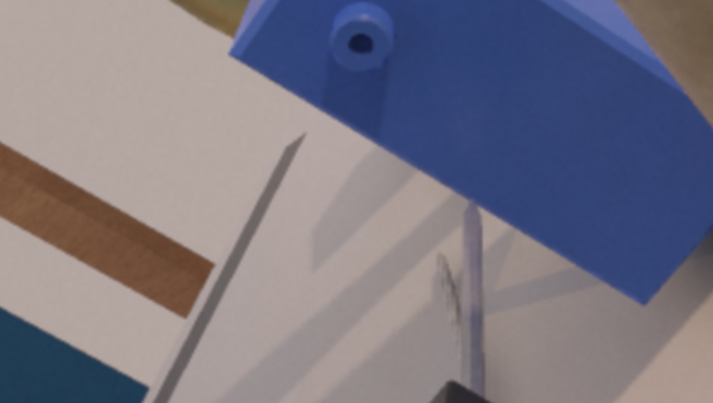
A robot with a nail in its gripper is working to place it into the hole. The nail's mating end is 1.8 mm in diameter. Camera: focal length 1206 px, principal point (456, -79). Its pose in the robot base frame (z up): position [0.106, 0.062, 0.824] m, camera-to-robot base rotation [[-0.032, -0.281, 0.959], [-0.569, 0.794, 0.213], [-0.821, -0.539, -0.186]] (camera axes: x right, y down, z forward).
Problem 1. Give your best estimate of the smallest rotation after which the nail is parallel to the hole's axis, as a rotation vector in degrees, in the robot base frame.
[0, 3, 5]
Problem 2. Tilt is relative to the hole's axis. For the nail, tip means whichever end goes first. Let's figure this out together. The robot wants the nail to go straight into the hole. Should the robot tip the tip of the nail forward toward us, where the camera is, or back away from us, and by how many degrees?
Back away from us, 6 degrees.
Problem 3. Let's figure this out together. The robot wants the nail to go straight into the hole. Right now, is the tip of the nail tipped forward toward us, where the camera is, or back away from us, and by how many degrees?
Forward toward us, 6 degrees.
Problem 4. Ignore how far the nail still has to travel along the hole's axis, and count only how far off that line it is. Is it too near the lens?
No
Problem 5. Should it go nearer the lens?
Yes
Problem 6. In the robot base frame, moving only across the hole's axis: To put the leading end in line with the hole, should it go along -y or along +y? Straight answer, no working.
-y
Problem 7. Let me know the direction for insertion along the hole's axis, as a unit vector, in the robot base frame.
[1.00, -0.05, 0.00]
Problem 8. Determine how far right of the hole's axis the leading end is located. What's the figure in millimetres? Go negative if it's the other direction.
+11
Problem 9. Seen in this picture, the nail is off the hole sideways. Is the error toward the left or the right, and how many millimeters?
Toward the right, 11 mm
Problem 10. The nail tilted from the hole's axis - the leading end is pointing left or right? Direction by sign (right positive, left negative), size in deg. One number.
0
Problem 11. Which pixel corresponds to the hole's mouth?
(360, 45)
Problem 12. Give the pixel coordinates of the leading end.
(471, 200)
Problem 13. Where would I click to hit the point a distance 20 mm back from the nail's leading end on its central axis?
(472, 358)
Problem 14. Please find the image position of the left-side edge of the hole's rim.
(348, 44)
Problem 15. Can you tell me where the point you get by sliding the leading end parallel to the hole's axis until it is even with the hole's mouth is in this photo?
(471, 194)
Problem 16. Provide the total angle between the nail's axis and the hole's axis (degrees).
6°
